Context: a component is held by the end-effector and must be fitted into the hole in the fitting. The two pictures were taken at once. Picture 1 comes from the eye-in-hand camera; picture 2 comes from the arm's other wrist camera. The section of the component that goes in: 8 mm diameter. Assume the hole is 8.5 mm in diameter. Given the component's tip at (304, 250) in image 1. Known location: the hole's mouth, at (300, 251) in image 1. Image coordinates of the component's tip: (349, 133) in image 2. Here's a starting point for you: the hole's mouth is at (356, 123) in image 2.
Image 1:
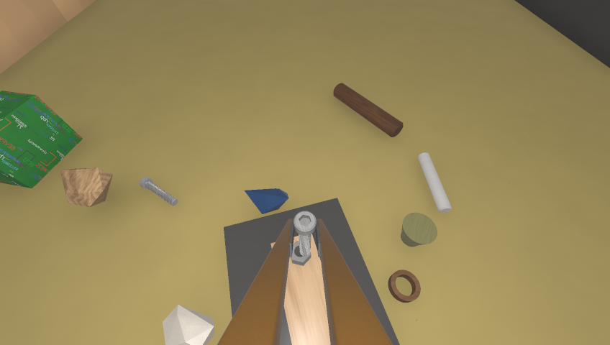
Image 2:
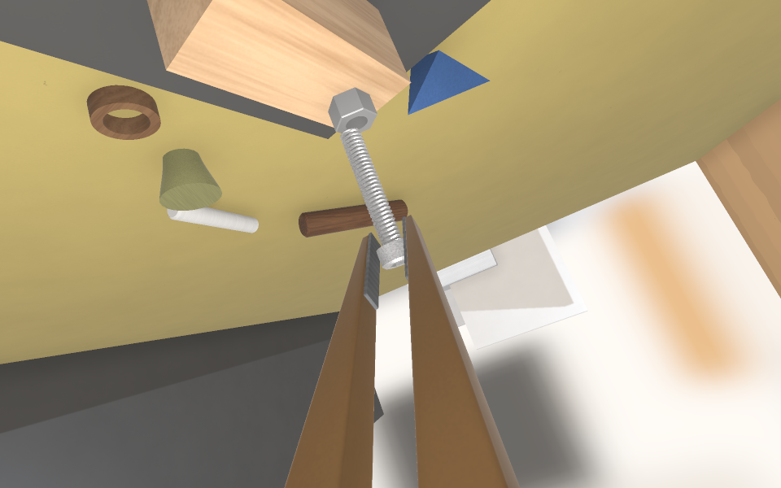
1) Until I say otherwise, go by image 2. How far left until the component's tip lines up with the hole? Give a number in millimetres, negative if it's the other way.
-3.7

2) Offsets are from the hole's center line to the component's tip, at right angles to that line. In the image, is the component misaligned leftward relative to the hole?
Yes

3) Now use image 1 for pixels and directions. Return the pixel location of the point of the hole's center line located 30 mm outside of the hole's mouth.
(299, 235)

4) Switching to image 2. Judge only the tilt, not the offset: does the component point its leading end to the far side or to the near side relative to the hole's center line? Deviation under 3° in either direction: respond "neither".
neither

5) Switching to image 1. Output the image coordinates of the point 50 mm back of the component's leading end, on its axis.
(304, 221)

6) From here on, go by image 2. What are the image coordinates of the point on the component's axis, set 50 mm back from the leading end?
(398, 259)

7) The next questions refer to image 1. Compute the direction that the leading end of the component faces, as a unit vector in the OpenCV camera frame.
[0.00, 0.59, 0.81]

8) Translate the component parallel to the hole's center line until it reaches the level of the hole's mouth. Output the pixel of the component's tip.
(304, 252)

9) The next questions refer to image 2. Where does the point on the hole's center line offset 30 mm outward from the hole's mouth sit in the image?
(385, 195)

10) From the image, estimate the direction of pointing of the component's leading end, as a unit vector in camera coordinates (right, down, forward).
[-0.35, -0.91, 0.22]

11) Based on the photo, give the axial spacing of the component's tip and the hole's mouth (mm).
2.7 mm

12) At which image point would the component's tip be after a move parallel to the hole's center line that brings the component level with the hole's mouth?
(347, 127)

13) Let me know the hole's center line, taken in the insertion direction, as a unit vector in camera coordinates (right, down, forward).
[-0.35, -0.91, 0.22]
